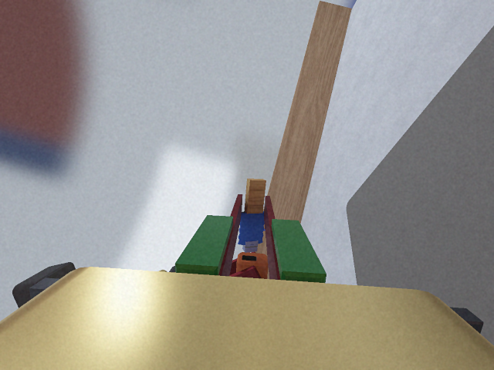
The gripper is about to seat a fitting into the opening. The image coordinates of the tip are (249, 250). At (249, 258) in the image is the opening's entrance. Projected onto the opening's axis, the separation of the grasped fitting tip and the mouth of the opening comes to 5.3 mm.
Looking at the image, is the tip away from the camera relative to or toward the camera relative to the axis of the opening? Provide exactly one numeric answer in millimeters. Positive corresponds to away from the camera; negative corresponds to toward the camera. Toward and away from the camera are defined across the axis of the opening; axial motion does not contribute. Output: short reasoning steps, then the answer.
Tip at (249, 250), opening at (249, 258)
Gap along the axis ≈ 5.3 mm
Pushed straight in, it lands at (249, 255)
Its miss has a component of 2.2 px away from the camera
Scale that way ≈ 0.64 px/mm
Offset = 2.2 / 0.64 = 3.4 mm
Answer: 3.4
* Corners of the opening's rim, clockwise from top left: (242, 255), (256, 256), (256, 261), (241, 259)
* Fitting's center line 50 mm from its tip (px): (255, 192)
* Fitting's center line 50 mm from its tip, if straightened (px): (254, 192)
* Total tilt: 1°
